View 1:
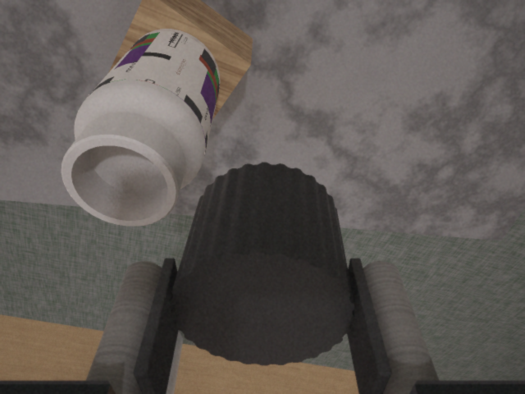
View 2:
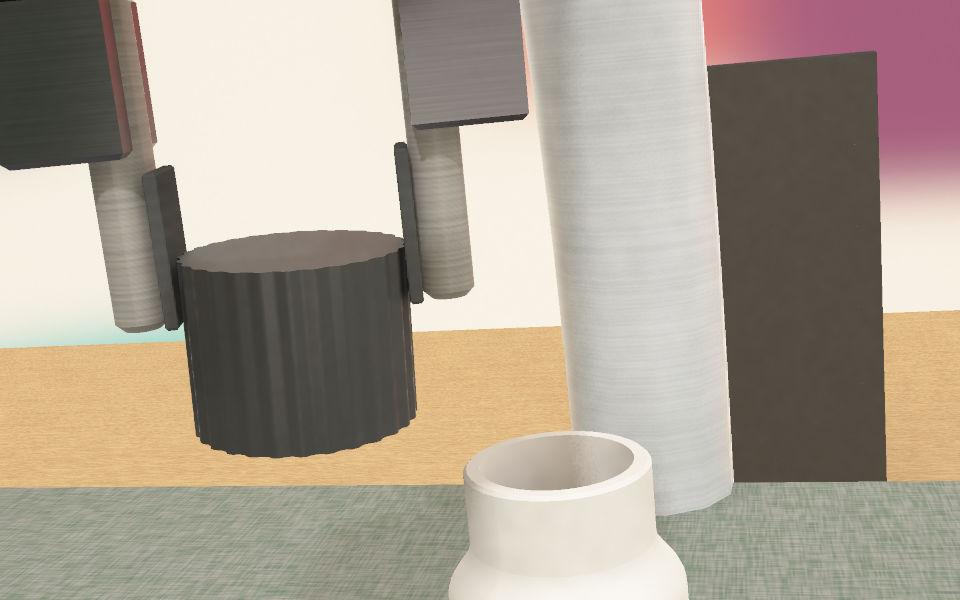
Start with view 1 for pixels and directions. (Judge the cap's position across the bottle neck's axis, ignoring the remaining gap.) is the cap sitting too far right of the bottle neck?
yes

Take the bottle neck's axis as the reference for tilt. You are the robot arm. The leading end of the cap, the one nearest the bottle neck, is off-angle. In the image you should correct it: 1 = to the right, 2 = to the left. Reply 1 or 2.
2

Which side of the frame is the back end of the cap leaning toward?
Left
